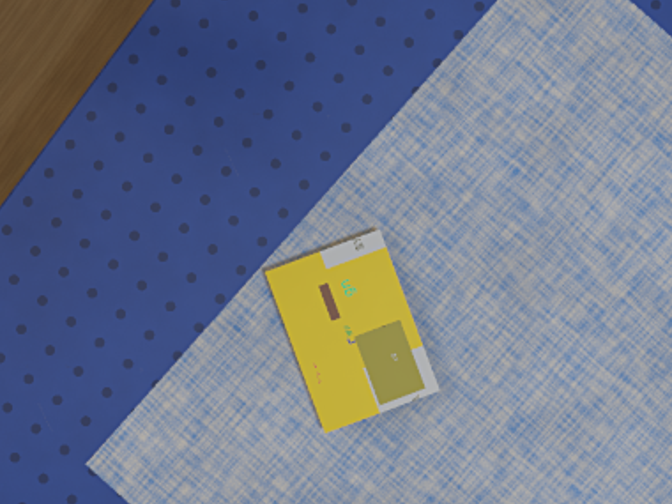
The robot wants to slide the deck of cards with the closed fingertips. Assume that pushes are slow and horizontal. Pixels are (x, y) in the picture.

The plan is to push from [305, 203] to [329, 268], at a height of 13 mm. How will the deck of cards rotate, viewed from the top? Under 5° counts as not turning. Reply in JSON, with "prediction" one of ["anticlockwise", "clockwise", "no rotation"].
{"prediction": "no rotation"}
